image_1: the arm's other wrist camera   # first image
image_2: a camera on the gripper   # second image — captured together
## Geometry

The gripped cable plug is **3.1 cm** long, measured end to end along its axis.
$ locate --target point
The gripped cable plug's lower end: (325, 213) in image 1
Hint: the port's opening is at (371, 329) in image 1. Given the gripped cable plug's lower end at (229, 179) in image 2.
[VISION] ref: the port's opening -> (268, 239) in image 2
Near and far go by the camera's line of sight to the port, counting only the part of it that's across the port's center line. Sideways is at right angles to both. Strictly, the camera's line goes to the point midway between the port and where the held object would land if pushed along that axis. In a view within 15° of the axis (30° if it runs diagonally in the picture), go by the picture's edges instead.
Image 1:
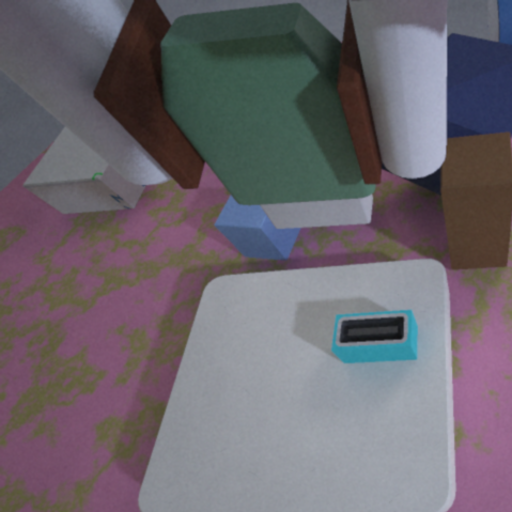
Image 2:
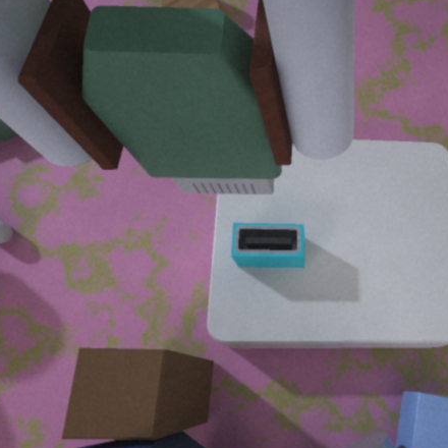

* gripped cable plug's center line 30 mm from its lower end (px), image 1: (236, 32)
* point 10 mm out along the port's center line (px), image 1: (361, 313)
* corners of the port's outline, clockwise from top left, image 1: (341, 320), (404, 316), (403, 339), (339, 343)
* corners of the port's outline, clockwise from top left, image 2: (239, 228), (297, 229), (297, 250), (237, 249)
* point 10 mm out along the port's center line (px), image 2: (263, 225)
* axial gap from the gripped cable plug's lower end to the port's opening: 41.7 mm
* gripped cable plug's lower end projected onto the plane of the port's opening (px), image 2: (261, 254)
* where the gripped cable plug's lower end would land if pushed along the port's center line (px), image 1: (379, 313)

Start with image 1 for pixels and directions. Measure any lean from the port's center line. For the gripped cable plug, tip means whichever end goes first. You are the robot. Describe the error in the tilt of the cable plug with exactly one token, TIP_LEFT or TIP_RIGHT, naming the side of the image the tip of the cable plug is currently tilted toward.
TIP_LEFT

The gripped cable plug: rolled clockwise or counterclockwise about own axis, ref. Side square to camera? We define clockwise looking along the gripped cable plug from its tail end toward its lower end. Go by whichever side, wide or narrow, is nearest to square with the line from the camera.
clockwise

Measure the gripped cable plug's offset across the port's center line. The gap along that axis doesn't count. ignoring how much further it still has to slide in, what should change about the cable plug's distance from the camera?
make it closer
